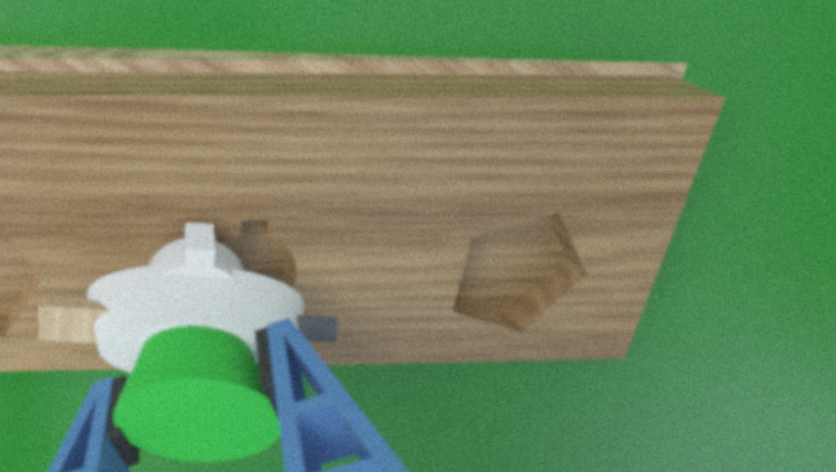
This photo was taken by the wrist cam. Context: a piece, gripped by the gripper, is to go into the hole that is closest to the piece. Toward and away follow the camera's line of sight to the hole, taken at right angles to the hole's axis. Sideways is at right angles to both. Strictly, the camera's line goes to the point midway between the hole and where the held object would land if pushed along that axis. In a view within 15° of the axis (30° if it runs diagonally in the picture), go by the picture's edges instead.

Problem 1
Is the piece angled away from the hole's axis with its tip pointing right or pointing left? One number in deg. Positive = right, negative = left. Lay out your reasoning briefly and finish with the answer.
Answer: Tip at (194, 278)
30 mm back along its center line: (197, 374)
If it were straight, that would be at (221, 367)
The difference has a component of 25.3 px left
At about 5.94 px/mm, that's 25.3 / 5.94 = 4.3 mm
Its back end leans asin(4.3 / 30) = 8° that way, so its tip points right
=> 8
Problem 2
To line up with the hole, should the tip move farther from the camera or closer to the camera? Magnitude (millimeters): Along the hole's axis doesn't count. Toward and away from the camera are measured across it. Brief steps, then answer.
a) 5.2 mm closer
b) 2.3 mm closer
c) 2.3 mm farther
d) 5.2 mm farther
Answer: Tip at (194, 278), hole at (248, 278)
Gap along the axis ≈ 1.4 mm
Pushed straight in, it lands at (193, 274)
Its miss has a component of 21.7 px closer to the camera
Scale that way ≈ 4.2 px/mm
Offset = 21.7 / 4.2 = 5.2 mm
=> d
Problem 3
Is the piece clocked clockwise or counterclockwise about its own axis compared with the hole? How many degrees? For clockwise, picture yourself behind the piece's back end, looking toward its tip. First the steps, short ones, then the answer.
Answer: Across its tip, its midline runs from (148, 275) to (241, 280)
Matched to the hole, that would run from (148, 275) to (240, 280)
So it's rolled about 0°
=> 0°
